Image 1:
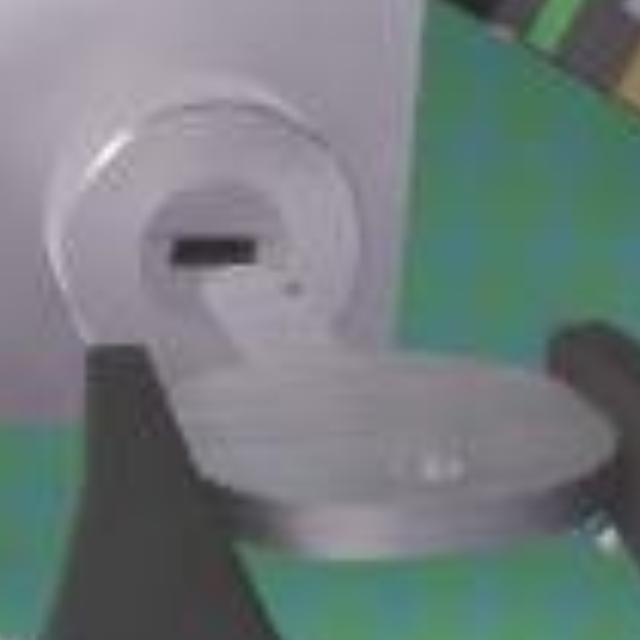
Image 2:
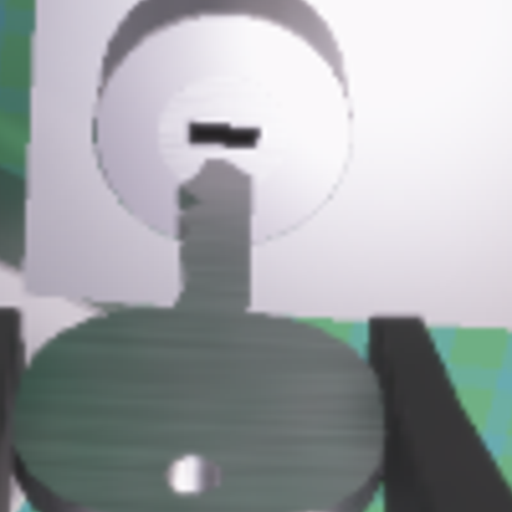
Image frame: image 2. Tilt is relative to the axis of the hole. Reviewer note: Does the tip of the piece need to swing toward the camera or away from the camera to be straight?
The tip needs to swing 2.1° away from the camera.
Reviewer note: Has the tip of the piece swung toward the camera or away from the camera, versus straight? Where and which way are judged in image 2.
The tip has swung 2.1° toward the camera.
